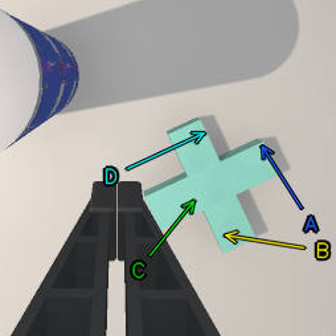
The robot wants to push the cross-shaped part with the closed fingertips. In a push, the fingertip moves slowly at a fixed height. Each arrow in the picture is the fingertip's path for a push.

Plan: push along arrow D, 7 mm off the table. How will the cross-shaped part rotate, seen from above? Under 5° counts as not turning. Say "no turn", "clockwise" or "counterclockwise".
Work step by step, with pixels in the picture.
The push goes from (127, 168) to (203, 133).
In the picture, it goes mostly right.
The center of mass is at (209, 183).
The push's line passes above the center of mass.
Pushing right, above the center of mass, turns it clockwise.
Answer: clockwise
